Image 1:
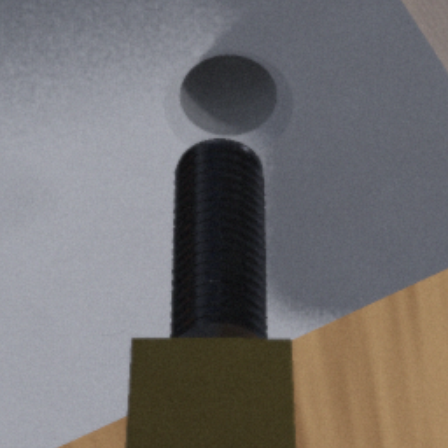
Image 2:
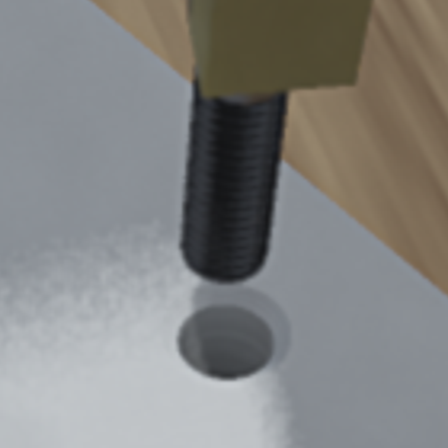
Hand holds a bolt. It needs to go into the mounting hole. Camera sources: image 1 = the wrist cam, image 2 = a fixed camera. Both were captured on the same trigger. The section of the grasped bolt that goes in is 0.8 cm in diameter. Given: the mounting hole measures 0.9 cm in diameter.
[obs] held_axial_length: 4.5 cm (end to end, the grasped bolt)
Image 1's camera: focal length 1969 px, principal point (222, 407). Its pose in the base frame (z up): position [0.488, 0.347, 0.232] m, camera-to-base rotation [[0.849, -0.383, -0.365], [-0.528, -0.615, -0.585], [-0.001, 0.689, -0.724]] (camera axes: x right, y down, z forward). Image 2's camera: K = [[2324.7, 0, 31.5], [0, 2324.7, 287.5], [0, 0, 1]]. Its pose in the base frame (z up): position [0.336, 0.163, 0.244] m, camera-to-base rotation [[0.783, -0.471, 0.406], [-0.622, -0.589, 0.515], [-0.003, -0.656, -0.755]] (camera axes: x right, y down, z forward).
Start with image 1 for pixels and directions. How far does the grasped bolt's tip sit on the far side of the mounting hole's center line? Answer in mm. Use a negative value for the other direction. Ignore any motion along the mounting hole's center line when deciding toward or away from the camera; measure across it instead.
-0.4
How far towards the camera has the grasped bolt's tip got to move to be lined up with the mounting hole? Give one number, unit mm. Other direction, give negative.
-0.4
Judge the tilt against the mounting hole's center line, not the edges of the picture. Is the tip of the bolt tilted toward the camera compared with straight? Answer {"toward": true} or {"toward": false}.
{"toward": true}
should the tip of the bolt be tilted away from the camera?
yes
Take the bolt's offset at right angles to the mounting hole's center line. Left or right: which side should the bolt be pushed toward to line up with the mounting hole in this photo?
right
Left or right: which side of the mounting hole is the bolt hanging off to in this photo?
left
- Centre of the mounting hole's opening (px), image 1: (228, 105)
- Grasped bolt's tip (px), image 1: (219, 171)
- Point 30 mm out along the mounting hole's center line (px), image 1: (229, 320)
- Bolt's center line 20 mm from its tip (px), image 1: (219, 330)
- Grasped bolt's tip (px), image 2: (224, 252)
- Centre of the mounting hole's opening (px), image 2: (226, 332)
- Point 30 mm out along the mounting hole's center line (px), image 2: (248, 94)
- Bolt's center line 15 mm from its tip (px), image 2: (236, 136)
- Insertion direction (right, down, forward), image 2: [0.00, 0.66, 0.75]
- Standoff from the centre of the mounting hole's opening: 10.6 mm
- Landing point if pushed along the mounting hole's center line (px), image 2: (217, 329)
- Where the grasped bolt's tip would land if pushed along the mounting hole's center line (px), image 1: (219, 101)
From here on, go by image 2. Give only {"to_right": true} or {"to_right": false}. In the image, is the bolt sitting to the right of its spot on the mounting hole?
{"to_right": false}
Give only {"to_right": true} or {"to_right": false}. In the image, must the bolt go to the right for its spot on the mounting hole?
{"to_right": true}
